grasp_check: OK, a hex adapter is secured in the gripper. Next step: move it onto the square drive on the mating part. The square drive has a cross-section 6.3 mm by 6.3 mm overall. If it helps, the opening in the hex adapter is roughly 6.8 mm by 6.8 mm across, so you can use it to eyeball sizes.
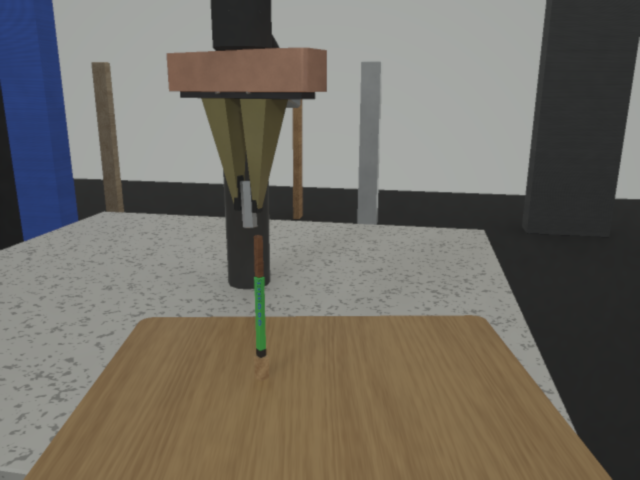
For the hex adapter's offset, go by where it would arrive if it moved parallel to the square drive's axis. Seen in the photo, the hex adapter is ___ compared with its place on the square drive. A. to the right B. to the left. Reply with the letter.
B
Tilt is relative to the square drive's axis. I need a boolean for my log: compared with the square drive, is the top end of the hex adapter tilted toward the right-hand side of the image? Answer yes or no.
no
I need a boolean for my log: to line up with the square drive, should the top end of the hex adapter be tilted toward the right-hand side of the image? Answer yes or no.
yes
